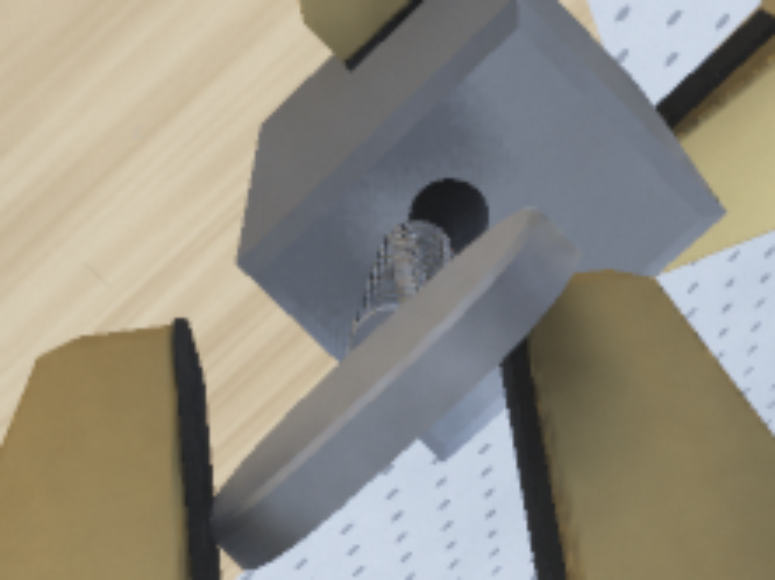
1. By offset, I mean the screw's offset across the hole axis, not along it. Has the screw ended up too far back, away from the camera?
No

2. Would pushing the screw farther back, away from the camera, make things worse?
No

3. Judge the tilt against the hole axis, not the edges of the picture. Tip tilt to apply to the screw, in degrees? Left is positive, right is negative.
+3.5°

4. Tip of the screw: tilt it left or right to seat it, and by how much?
Left by 3.5°

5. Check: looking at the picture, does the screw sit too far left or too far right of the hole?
Too far left

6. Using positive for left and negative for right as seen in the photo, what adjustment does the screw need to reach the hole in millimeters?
-2 mm

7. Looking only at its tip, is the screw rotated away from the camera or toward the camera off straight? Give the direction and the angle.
Away from the camera, 7.2°
